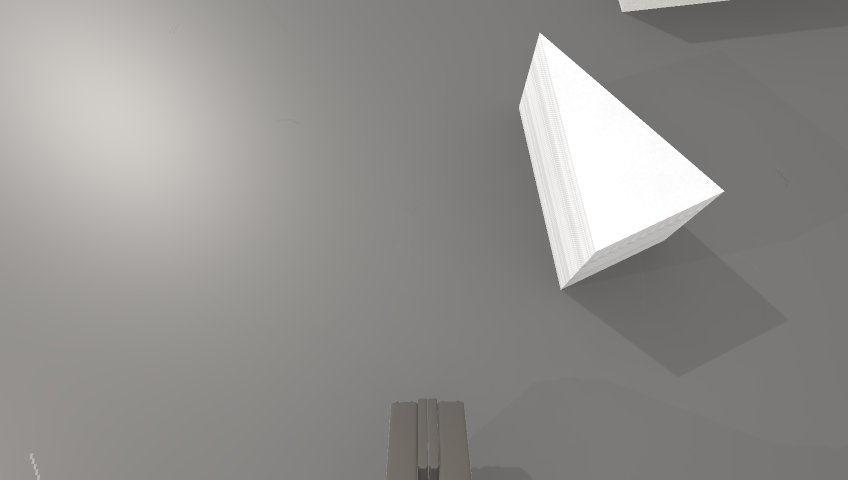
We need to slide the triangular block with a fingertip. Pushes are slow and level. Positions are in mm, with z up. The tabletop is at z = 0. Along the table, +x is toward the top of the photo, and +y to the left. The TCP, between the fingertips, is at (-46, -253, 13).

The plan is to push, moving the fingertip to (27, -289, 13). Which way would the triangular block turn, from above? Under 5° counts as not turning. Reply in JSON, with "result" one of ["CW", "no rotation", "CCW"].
{"result": "CW"}
